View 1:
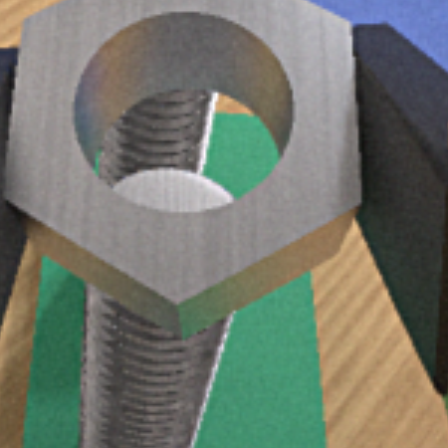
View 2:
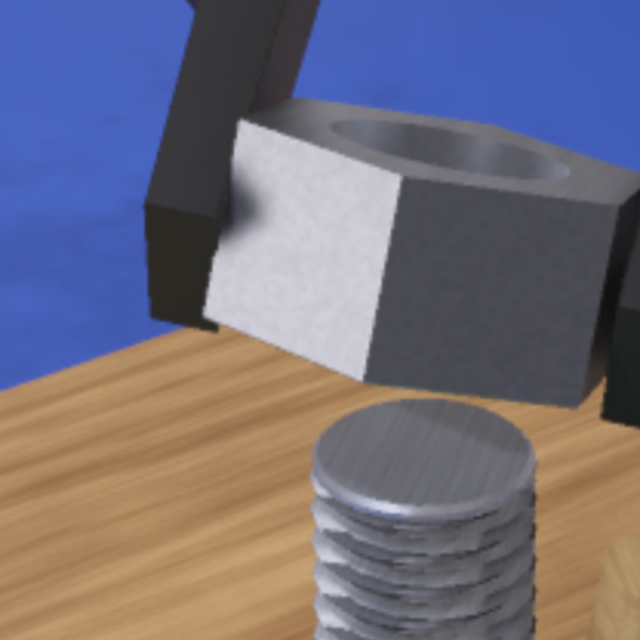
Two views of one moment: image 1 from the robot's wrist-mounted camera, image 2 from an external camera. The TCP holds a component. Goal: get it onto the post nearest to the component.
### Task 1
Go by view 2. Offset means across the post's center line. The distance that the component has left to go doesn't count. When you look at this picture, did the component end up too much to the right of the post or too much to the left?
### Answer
left

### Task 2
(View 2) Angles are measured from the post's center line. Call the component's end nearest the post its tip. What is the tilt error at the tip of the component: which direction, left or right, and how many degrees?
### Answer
Left, 11°

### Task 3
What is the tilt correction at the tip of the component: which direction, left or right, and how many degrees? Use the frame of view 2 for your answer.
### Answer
Right, 11°

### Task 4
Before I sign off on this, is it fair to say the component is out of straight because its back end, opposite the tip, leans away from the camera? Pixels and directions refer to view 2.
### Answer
Yes
